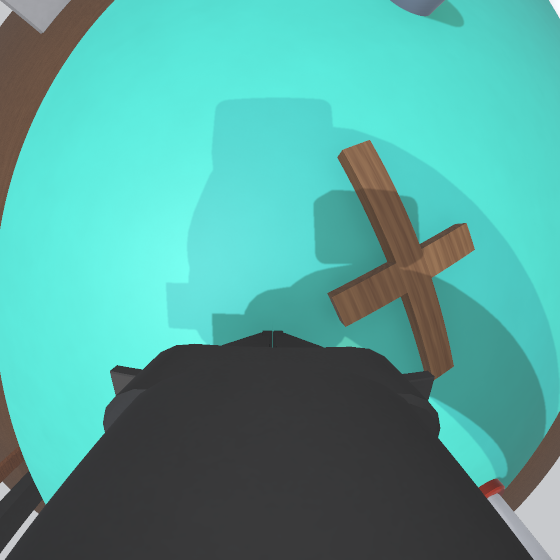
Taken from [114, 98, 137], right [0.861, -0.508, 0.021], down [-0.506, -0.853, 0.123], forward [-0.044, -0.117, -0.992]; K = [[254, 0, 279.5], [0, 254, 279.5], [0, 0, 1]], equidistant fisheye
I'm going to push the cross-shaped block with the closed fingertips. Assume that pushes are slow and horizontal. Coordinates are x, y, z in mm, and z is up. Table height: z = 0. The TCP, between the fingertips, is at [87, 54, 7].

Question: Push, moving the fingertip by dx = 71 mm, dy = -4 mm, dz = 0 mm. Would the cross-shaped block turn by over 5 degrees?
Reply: No.

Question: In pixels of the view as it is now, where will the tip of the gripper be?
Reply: [385, 285]
